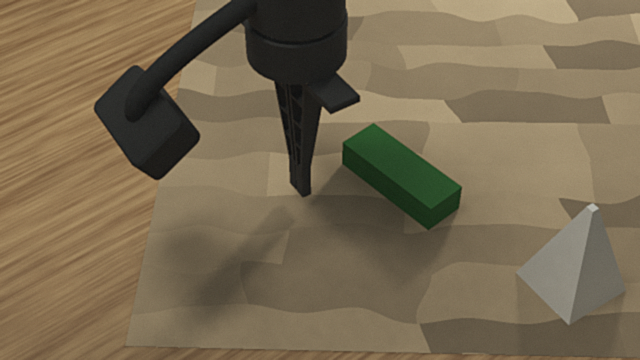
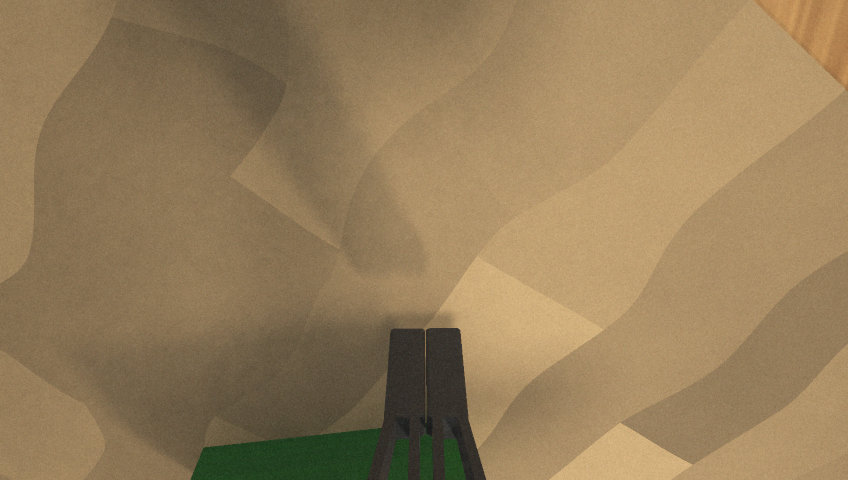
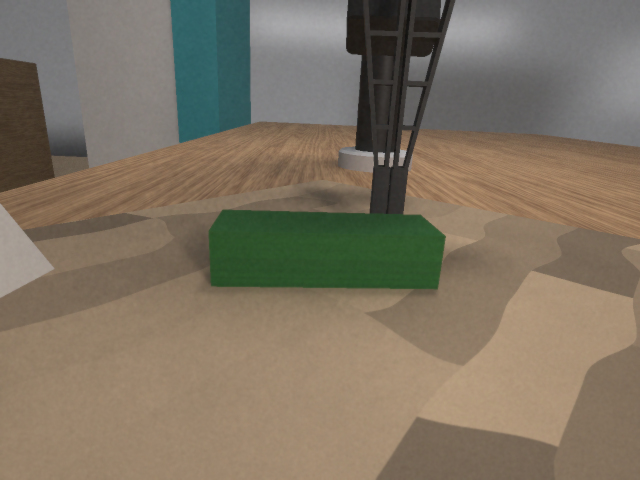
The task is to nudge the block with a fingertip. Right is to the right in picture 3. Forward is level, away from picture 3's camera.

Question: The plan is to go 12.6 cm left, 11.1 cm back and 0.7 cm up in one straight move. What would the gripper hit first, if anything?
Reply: The block
